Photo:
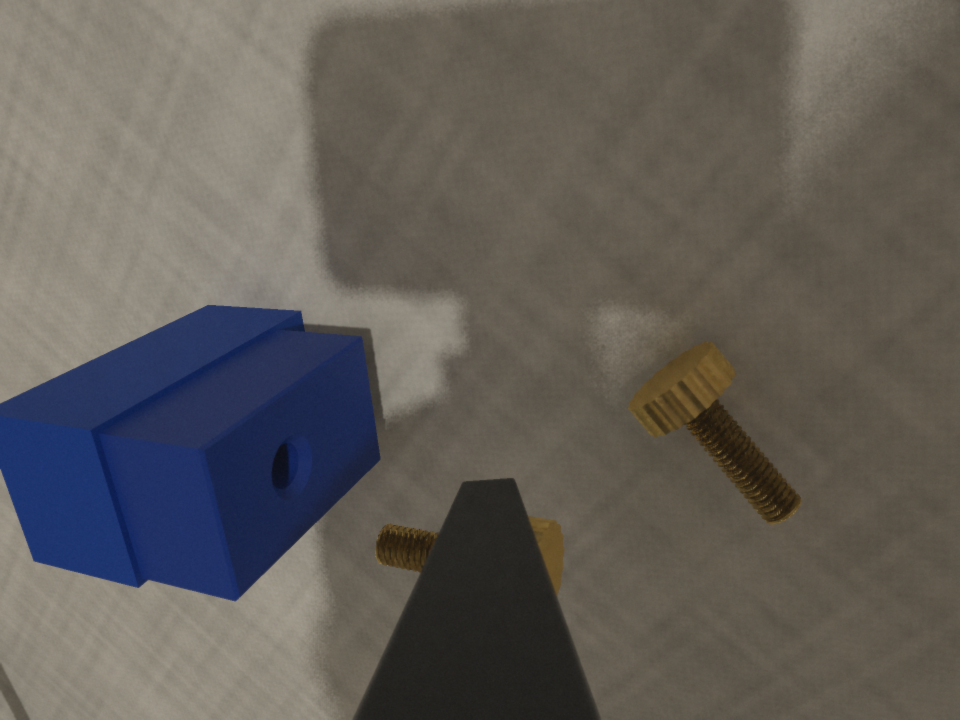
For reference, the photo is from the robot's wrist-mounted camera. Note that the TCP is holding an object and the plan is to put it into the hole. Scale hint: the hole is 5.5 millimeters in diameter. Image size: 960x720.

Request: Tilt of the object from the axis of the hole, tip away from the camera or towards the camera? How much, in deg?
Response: 0°
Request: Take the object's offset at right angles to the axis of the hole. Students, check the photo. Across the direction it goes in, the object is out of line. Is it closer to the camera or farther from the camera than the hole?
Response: Farther
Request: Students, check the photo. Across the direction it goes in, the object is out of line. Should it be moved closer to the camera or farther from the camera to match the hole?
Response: Closer
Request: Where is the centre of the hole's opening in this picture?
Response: (292, 467)
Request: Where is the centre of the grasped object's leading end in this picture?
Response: (384, 543)
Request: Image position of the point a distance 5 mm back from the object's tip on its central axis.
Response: (421, 551)
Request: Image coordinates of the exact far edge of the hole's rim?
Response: (305, 470)
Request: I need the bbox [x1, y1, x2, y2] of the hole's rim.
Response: [278, 444, 306, 490]
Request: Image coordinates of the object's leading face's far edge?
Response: (394, 544)
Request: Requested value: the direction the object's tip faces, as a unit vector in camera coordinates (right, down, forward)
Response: [-0.92, -0.08, 0.39]
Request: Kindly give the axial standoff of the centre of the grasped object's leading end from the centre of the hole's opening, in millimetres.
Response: 9.7 mm
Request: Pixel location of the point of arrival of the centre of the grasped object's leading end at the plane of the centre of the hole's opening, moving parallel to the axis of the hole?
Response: (317, 530)
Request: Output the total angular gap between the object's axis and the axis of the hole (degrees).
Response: 0°
